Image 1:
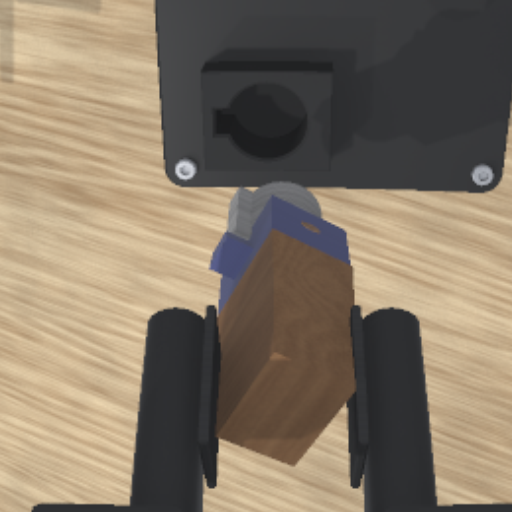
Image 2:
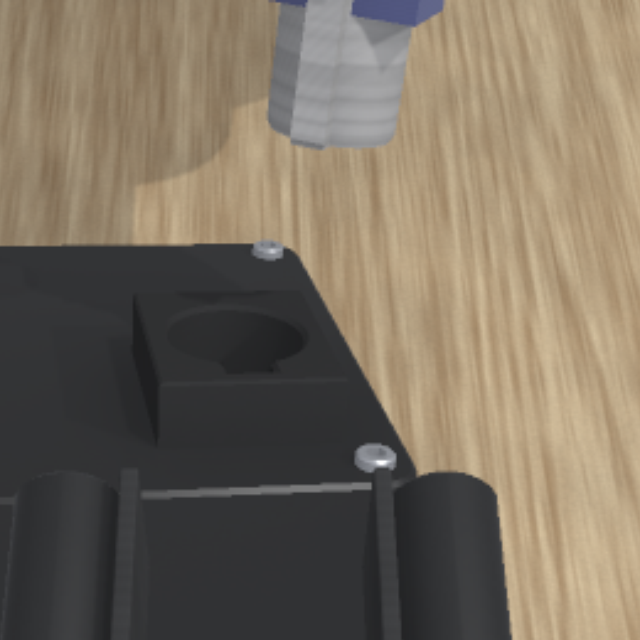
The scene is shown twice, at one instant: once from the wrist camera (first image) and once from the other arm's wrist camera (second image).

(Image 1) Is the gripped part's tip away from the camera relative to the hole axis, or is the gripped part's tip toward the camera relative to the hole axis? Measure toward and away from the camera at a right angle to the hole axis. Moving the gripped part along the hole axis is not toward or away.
away
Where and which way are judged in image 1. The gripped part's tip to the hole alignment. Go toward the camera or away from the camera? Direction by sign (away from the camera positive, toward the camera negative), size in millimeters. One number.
-11.2
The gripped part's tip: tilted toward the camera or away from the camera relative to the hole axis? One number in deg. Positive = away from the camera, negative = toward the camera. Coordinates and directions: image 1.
-4
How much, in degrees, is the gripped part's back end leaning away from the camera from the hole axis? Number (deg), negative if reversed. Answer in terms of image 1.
+4
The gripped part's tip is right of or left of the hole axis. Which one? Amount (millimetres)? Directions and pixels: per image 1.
right, 5.1 mm
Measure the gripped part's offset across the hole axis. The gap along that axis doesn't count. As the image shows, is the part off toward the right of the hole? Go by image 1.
Yes
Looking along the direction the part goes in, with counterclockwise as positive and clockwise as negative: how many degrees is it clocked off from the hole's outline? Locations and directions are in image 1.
-29°
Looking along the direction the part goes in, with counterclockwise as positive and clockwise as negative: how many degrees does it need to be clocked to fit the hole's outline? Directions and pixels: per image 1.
29°
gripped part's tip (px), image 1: [281, 215]
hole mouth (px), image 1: [267, 122]
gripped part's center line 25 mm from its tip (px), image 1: [282, 281]
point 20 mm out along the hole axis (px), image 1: [263, 152]
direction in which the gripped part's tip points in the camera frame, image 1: [-0.01, -0.64, 0.77]
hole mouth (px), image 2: [235, 333]
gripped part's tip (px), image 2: [329, 131]
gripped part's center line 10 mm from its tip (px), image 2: [341, 50]
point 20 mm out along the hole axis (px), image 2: [243, 186]
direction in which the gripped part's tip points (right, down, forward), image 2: [-0.12, 0.85, 0.51]
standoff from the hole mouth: 25.8 mm
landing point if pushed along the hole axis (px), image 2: [313, 319]
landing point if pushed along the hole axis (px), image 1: [284, 169]
